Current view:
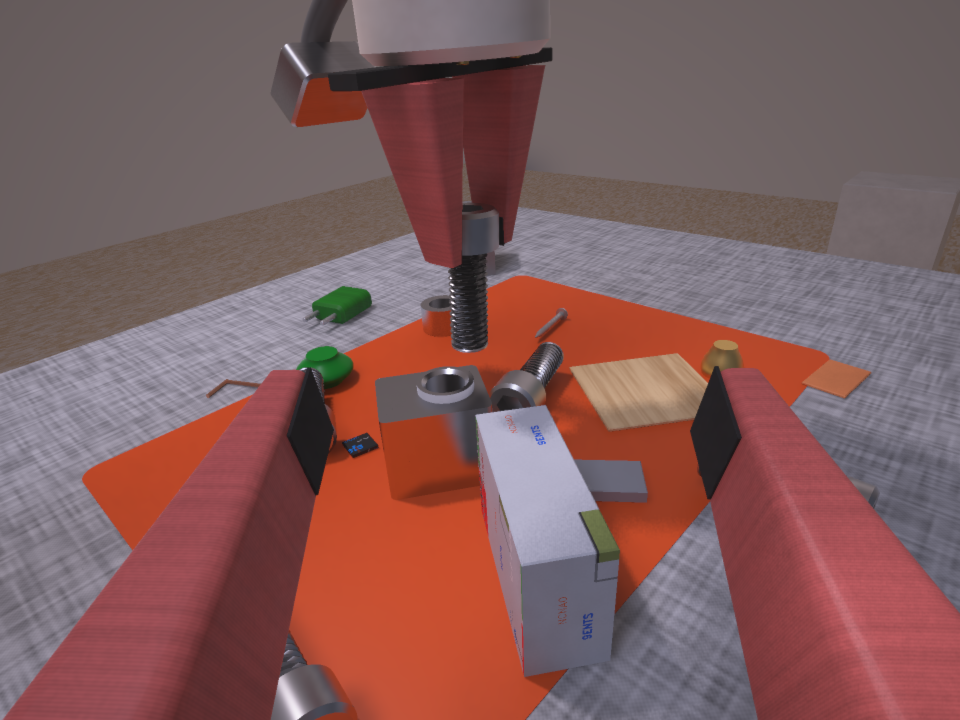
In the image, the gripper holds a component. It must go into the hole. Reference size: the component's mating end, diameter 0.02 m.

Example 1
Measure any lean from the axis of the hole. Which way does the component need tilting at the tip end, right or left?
Right

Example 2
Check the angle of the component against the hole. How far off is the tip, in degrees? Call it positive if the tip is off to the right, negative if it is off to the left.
-2.1°

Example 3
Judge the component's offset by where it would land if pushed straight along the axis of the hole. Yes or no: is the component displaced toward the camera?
No

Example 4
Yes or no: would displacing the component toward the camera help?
Yes

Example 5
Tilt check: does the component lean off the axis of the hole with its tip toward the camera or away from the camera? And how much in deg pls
2.4° toward
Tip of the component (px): (469, 345)
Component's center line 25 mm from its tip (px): (468, 300)
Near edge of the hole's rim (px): (445, 390)
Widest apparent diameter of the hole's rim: 40 px
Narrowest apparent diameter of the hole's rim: 20 px
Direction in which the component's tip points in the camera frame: [0.03, 0.89, 0.45]
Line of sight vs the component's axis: 65.6°
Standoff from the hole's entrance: 1.2 cm
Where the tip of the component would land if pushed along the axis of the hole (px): (471, 365)
